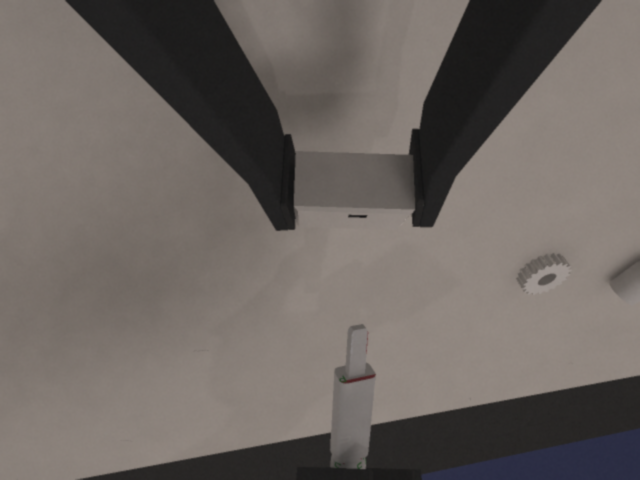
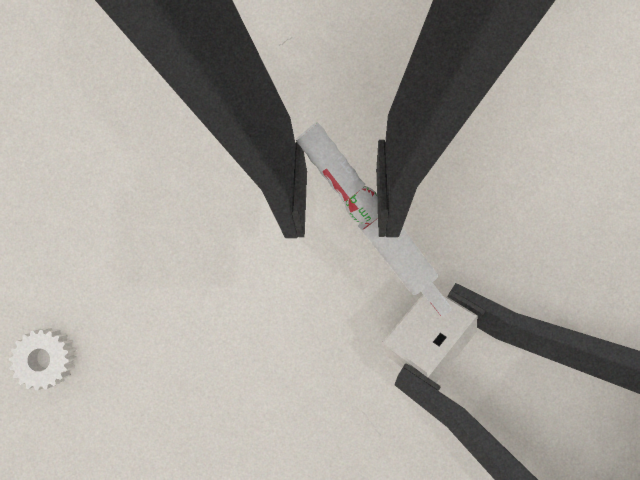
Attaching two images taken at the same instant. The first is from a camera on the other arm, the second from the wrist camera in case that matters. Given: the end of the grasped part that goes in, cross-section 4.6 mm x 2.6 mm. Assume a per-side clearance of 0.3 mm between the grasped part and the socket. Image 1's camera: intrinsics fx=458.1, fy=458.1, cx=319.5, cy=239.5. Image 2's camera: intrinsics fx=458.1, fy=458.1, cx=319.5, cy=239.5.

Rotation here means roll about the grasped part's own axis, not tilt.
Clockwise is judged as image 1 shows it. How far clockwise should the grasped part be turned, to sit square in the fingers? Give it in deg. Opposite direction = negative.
-18

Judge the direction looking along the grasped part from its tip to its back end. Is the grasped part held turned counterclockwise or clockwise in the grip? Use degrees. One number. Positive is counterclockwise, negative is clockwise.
-18

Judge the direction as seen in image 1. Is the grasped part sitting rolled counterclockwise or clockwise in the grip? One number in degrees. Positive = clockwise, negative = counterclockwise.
18
